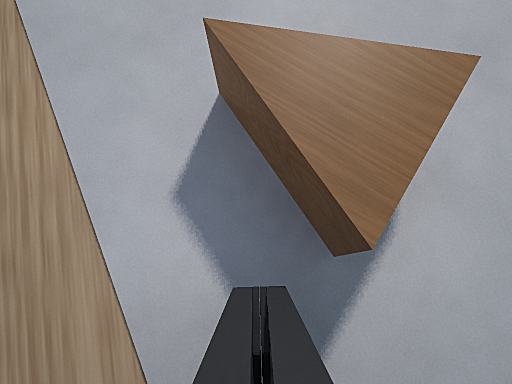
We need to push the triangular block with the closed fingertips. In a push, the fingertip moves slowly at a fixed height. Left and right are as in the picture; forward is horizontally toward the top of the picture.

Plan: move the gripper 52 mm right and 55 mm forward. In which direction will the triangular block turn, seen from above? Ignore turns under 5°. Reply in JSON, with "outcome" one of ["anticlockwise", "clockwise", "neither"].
{"outcome": "anticlockwise"}
